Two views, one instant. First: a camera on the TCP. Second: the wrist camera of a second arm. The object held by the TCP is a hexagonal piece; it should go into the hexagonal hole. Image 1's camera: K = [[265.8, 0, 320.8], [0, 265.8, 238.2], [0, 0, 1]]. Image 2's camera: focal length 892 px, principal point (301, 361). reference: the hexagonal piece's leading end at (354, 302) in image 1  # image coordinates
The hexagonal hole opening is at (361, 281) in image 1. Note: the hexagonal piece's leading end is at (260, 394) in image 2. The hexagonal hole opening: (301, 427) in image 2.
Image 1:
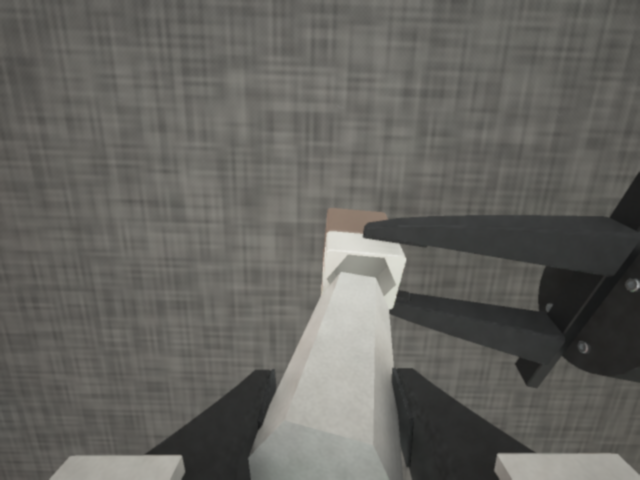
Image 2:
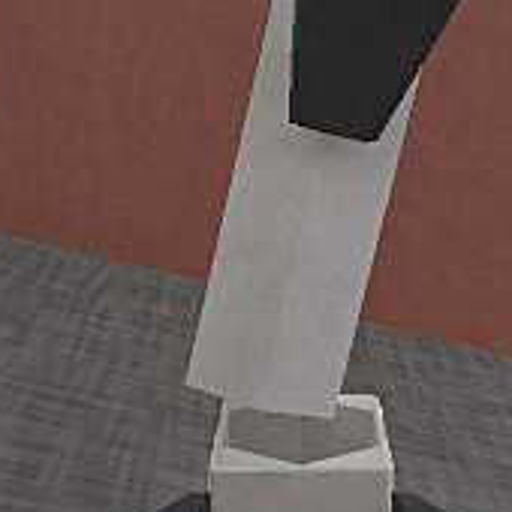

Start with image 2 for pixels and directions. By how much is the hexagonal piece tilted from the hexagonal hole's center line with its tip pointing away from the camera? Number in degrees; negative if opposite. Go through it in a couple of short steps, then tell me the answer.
If it were straight, the hexagonal piece would be seen about 69° from end-on
It's seen about 80° from end-on
Its rear end leans 80 - 69 = 11° away from the camera, so its tip points toward the camera
Answer: -11
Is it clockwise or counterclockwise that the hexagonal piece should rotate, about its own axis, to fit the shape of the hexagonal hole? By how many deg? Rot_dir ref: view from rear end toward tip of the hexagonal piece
0 degrees
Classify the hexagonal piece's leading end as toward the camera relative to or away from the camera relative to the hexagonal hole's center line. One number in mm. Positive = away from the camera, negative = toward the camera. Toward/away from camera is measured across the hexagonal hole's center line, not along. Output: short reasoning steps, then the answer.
Image 2: tip at (260, 394), hexagonal hole at (301, 427)
Image 1: tip at (354, 302), hexagonal hole at (361, 281)
Let g be the gap along the axis, d the offset away from image 2's camera, and s the offset to the right in image 2
s ≈ -7.1 mm
In image 2 it looks 5.9 mm out along the axis: 0.92 g + 0.39 d + 0.01 s = 5.9
In image 1 it looks -4.4 mm across the axis (right is positive): -0.97 d + 0.25 s = -4.4
Solving: g = 5.3 mm, d = 2.7 mm
Answer: 2.7
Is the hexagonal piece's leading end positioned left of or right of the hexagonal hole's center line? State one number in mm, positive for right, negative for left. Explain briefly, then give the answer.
Tip at (260, 394), hexagonal hole at (301, 427)
Gap along the axis ≈ 5.3 mm
Pushed straight in, it lands at (260, 422)
Its miss has a component of 40.5 px left
Scale that way ≈ 5.66 px/mm
Offset = 40.5 / 5.66 = 7.2 mm
Answer: -7.2
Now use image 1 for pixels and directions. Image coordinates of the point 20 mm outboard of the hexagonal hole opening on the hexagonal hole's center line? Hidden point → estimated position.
(366, 314)
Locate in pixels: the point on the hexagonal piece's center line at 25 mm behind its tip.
(348, 335)
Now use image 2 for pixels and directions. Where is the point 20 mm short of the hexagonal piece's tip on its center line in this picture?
(286, 283)
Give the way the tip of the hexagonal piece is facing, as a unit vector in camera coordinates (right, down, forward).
[-0.24, 0.96, 0.13]
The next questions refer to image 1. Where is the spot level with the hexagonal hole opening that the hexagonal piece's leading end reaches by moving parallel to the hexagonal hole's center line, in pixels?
(353, 294)
